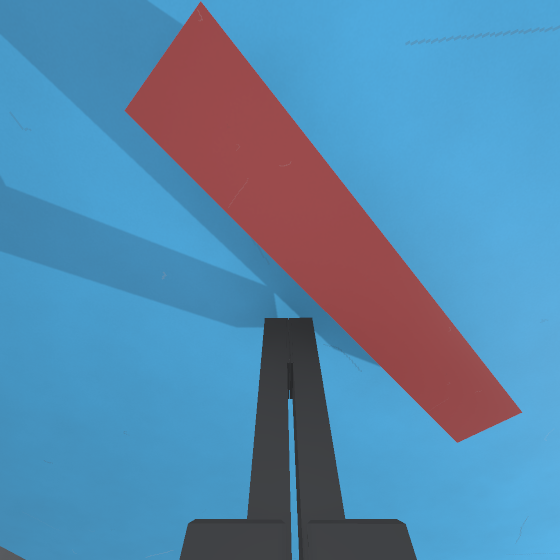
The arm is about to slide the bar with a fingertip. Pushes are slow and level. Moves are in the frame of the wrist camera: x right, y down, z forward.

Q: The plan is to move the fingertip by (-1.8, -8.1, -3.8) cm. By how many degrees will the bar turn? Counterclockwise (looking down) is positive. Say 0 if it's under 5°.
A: -17
